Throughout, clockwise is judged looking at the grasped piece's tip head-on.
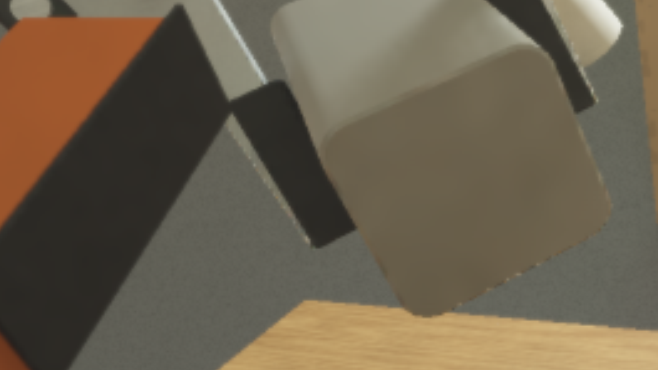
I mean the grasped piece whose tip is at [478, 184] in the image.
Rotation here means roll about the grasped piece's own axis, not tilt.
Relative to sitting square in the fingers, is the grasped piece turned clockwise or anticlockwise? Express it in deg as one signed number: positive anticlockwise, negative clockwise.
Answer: -2
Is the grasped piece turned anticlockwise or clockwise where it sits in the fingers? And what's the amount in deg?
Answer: Clockwise, 2 deg
